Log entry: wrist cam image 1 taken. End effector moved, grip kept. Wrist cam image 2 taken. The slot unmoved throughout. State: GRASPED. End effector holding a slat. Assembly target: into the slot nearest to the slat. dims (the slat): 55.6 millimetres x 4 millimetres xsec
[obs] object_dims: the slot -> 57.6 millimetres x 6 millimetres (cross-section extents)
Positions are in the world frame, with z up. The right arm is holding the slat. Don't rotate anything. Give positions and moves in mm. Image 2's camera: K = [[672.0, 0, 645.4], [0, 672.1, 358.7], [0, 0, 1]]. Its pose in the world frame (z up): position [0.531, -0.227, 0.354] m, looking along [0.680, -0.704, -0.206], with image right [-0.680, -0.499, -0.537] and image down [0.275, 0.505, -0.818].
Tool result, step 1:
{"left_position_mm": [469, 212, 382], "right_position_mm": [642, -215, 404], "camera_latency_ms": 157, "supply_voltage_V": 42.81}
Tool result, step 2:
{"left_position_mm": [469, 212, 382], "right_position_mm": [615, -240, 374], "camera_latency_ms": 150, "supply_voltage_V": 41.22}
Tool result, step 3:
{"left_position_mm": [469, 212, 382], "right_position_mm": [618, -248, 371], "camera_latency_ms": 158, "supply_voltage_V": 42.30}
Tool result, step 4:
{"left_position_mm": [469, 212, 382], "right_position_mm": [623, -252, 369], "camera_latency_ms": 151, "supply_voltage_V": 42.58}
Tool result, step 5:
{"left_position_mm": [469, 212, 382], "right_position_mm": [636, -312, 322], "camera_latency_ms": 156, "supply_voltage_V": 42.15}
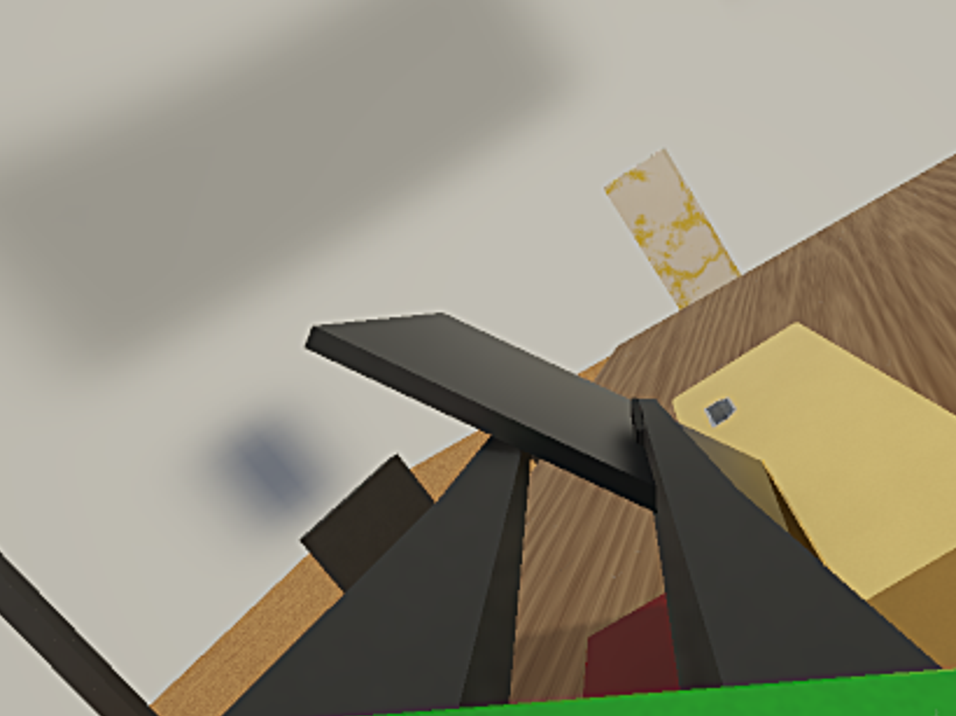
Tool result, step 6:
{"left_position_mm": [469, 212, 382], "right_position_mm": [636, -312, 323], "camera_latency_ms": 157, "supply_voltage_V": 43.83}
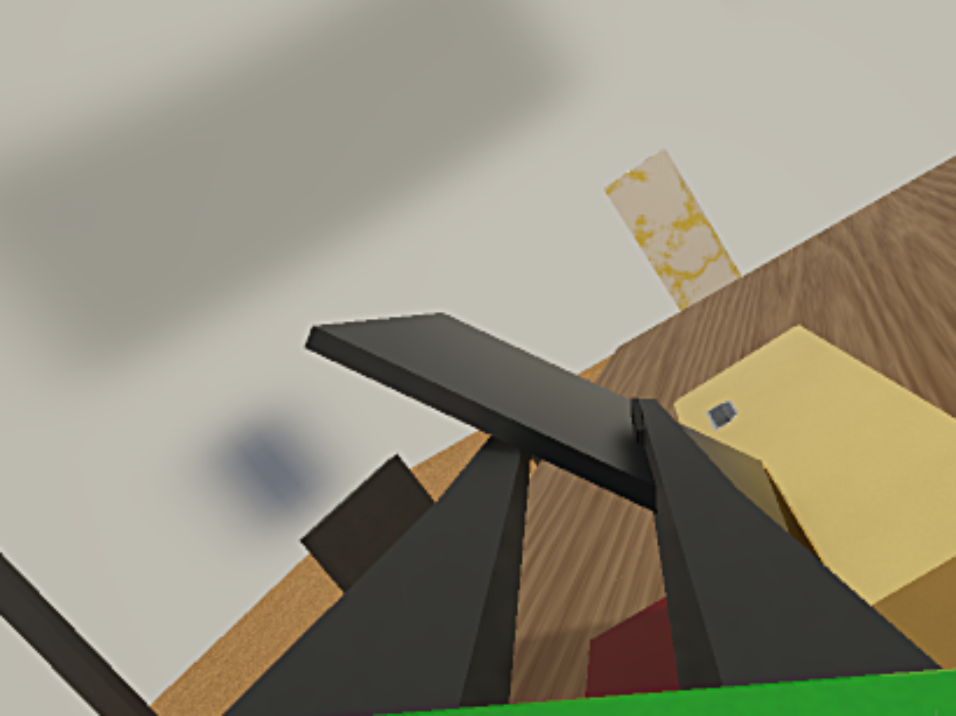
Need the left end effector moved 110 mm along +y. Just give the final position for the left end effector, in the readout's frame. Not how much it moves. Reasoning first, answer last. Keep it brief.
Now at [469, 212, 382]
Move by [0, 110, 0]
x: 469 + 0 = 469
y: 212 + 110 = 322
z: 382 + 0 = 382
So: [469, 322, 382]

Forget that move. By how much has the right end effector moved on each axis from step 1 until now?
[-6, -97, -81]

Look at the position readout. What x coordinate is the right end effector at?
636 mm
